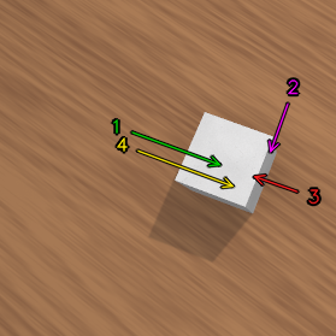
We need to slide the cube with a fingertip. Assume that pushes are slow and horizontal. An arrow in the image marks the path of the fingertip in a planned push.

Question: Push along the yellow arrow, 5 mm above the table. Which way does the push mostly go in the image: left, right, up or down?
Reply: right

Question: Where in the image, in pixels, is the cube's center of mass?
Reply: [229, 165]

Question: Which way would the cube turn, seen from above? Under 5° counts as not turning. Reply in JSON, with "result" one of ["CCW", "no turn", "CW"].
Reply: {"result": "CCW"}
